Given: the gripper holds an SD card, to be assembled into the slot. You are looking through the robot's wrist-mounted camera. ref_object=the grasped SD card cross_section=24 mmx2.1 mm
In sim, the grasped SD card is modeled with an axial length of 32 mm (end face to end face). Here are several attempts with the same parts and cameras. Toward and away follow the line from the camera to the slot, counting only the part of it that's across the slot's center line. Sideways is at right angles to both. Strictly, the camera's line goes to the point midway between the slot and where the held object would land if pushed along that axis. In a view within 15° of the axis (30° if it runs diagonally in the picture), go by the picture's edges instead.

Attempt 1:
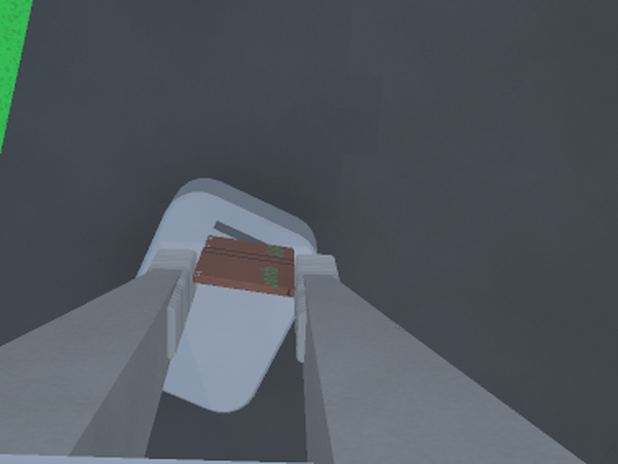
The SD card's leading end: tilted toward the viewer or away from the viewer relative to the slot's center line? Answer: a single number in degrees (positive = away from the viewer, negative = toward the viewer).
0

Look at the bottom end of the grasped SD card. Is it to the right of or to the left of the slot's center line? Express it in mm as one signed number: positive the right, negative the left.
-1

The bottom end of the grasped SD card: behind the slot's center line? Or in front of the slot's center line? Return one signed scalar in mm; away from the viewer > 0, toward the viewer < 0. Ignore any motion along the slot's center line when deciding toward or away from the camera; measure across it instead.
-2

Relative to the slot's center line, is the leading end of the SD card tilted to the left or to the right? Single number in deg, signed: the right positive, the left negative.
0
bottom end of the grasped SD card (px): [250, 244]

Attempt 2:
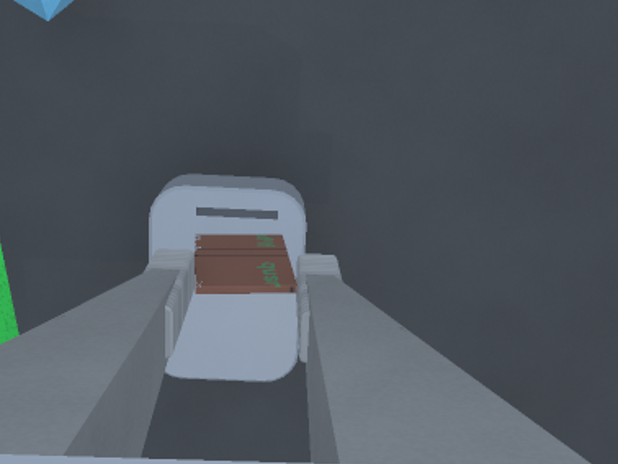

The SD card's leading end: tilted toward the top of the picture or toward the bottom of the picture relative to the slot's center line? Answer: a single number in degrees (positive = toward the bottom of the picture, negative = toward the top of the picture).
-7

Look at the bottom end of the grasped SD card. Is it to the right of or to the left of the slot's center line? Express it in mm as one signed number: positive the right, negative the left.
2

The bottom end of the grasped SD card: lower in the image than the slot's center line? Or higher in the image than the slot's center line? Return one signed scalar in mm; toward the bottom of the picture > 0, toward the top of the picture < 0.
2

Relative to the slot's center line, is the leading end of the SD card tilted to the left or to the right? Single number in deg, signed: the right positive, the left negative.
-6
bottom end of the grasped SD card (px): [238, 237]

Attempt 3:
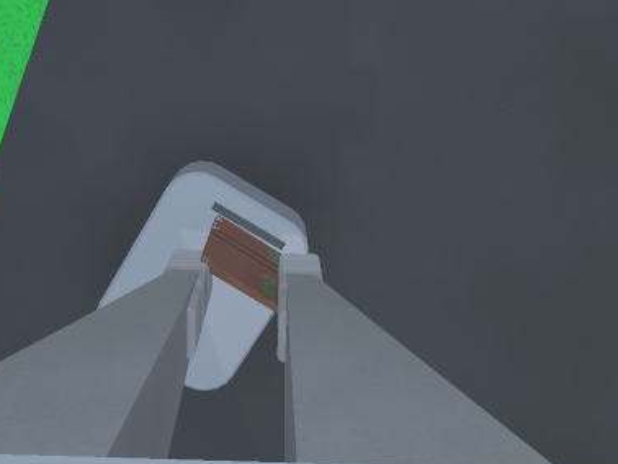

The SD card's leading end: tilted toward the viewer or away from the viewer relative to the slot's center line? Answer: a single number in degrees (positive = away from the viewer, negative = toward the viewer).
-5

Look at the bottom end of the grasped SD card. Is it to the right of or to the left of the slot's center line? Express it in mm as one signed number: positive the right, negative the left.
2

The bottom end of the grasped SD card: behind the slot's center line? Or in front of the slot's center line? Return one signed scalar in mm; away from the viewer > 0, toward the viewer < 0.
-1

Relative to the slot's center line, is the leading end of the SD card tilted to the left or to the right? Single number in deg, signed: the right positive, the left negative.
1
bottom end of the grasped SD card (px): [253, 240]

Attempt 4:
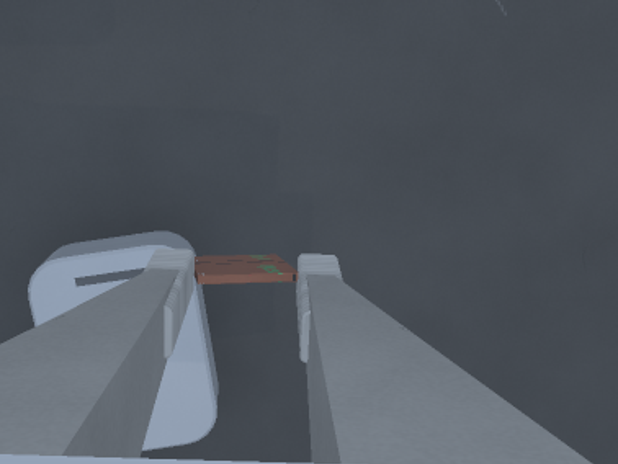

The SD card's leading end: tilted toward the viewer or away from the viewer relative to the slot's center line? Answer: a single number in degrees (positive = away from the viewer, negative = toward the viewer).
8

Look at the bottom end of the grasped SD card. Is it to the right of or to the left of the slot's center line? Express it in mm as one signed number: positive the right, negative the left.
29

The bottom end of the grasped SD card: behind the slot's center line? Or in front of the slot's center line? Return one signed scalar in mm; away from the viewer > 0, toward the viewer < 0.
-17

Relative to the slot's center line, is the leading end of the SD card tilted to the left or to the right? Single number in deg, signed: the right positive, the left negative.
-5
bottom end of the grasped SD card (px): [233, 259]

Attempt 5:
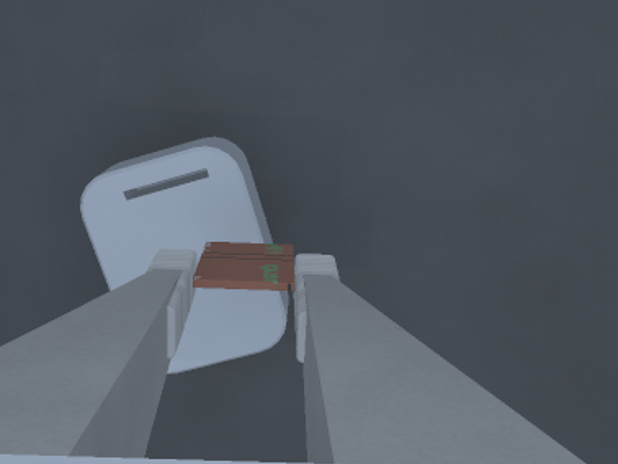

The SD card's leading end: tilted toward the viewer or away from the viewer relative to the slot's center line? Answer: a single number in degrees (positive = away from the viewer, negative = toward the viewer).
1

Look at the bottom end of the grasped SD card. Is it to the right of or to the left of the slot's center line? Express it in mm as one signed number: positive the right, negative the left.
28

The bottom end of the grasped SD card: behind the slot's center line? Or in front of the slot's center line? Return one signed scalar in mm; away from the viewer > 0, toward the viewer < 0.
2

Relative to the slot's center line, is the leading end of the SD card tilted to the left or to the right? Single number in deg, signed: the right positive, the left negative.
-2
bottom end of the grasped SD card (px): [249, 246]

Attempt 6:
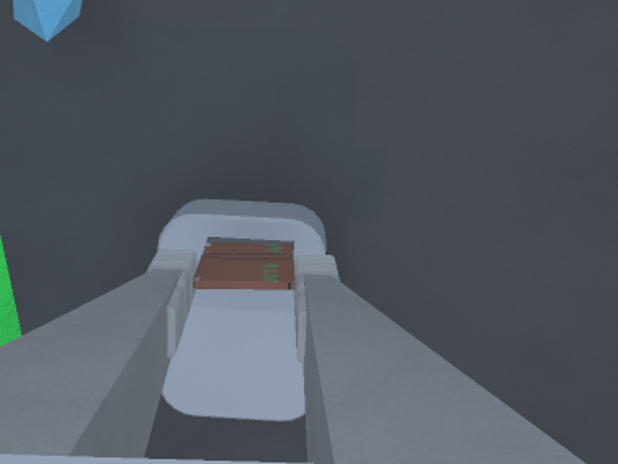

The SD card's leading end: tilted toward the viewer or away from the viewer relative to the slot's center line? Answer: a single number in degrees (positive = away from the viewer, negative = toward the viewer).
1

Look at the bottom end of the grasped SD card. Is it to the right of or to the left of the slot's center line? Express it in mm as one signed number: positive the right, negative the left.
0

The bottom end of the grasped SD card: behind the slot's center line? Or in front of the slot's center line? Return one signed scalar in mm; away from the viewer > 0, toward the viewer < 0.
0

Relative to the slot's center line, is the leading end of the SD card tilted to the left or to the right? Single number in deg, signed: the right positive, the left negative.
-3
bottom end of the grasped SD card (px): [249, 246]

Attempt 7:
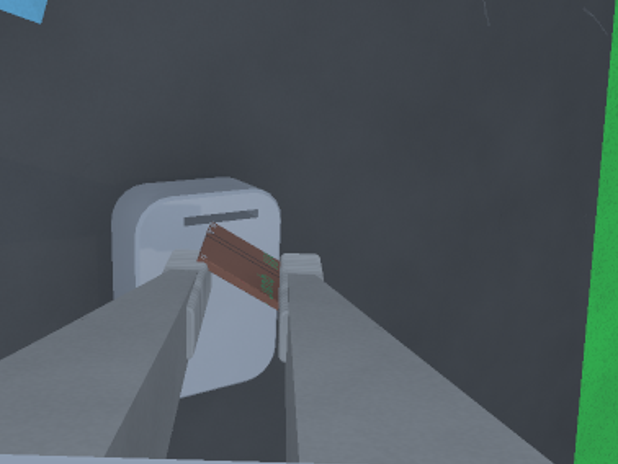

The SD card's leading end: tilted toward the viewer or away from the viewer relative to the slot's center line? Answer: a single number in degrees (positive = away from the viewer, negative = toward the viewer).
29

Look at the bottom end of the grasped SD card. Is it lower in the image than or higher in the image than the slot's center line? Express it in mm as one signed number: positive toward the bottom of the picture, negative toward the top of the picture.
4

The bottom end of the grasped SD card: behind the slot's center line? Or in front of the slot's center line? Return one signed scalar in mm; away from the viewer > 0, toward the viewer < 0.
2

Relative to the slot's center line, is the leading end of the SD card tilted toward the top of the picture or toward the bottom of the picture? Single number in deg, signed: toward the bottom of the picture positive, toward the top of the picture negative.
-15
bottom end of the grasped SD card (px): [247, 246]

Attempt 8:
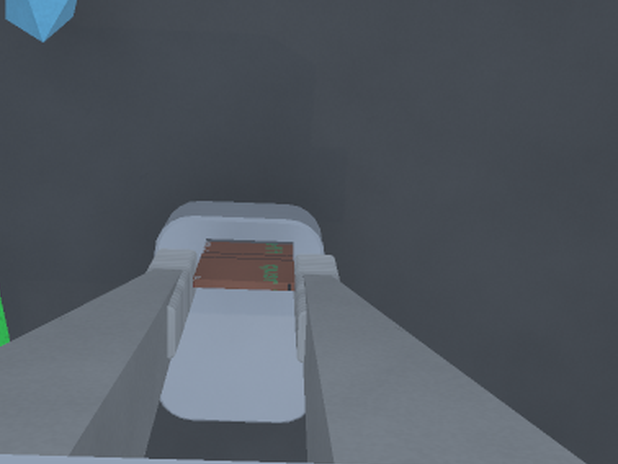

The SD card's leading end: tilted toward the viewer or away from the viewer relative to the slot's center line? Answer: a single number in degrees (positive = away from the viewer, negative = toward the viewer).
0

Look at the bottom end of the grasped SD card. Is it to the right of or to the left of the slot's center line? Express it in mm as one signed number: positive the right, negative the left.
0

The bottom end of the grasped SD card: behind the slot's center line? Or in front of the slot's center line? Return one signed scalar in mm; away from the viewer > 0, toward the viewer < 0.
0

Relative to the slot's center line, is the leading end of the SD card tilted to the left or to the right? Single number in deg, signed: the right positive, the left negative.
0
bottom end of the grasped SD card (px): [249, 246]
